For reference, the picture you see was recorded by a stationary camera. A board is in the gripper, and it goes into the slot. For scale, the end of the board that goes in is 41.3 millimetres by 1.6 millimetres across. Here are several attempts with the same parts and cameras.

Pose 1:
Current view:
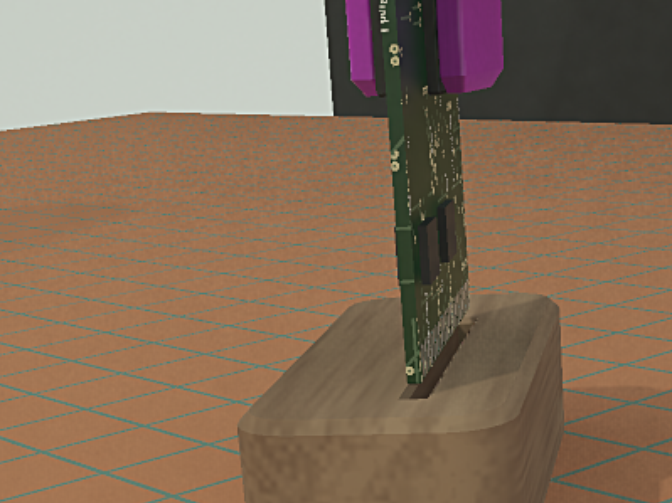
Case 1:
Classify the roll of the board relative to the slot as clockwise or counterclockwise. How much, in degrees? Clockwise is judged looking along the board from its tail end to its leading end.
0°
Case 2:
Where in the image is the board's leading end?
x=441, y=342

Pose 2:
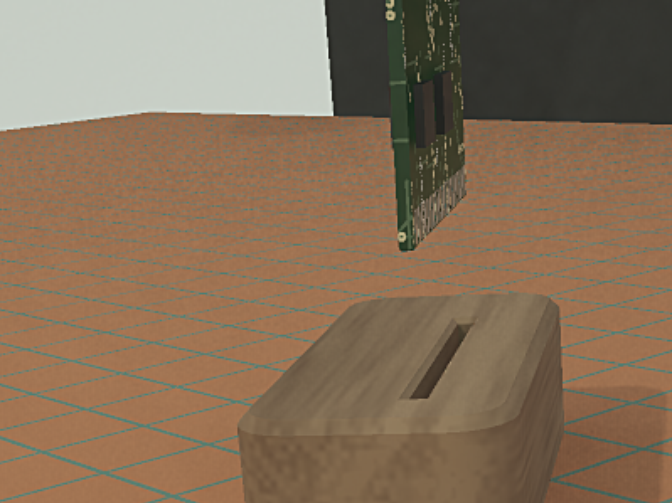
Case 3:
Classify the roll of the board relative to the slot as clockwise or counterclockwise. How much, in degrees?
0°
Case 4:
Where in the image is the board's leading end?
x=436, y=221

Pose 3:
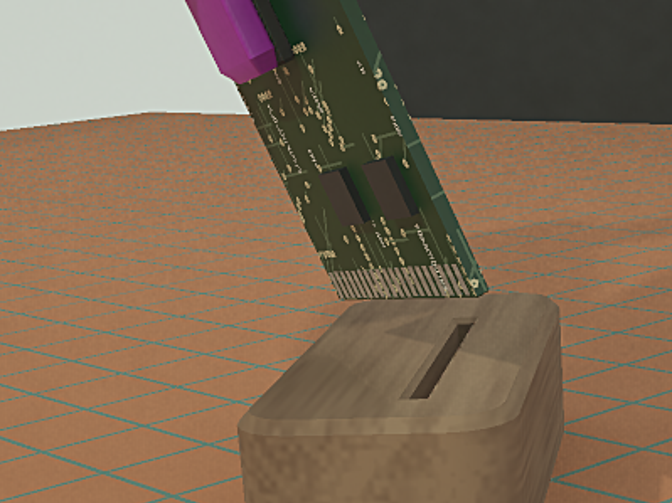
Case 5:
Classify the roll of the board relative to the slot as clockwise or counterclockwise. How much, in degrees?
34° counterclockwise
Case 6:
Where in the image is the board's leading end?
x=408, y=296
